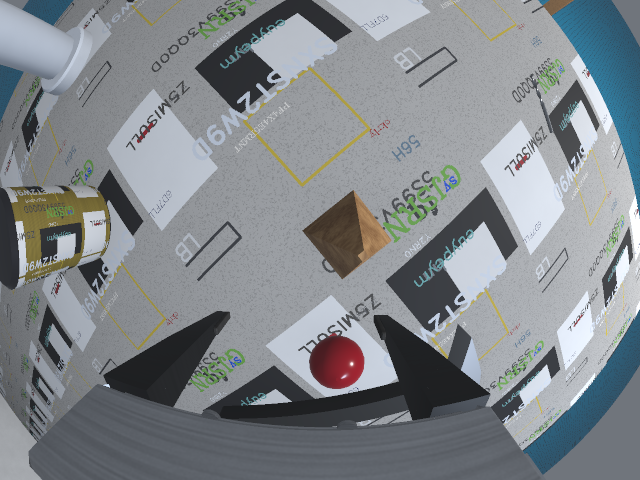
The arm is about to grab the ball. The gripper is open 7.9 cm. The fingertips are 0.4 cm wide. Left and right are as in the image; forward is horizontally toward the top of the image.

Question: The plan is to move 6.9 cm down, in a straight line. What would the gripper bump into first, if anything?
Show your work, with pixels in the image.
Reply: Path of the gripper's tip: (300, 318) to (306, 279)
Height above the table: 5.8 cm to -1.1 cm
After 5.9 cm, a finger hits the table at (359, 281).
Answer: The table

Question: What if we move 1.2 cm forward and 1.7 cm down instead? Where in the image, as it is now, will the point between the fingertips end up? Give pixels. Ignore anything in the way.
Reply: (302, 287)

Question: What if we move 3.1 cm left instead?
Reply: (245, 316)

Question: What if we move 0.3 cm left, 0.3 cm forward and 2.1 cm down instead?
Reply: (297, 298)

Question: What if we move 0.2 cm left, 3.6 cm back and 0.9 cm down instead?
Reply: (300, 362)

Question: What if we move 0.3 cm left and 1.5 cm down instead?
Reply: (298, 306)

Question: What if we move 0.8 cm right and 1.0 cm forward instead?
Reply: (316, 300)
